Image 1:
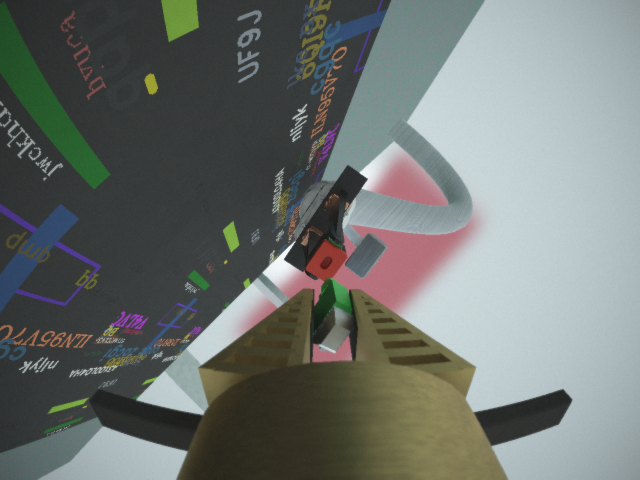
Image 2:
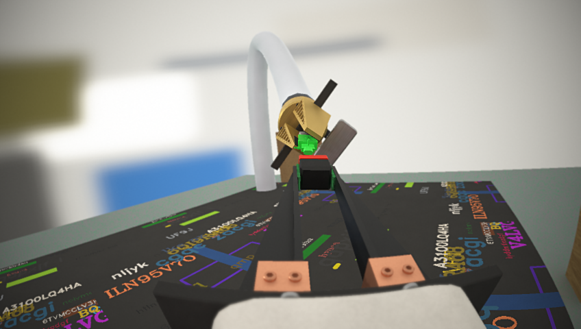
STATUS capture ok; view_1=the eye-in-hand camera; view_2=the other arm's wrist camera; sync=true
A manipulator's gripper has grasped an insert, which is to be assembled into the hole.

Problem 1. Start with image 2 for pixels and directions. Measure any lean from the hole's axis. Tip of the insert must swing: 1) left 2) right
2

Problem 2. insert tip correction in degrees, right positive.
3

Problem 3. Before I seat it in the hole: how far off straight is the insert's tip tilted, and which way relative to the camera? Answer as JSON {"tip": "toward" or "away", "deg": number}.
{"tip": "away", "deg": 2}

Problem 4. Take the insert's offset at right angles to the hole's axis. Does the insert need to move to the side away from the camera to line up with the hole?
Yes

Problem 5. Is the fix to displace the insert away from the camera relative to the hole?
Yes

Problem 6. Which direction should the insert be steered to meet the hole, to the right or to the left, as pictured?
It should be steered to the right.

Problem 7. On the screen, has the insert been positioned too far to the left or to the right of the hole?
It has been positioned too far to the left.

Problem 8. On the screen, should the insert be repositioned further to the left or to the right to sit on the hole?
It should be repositioned further to the right.
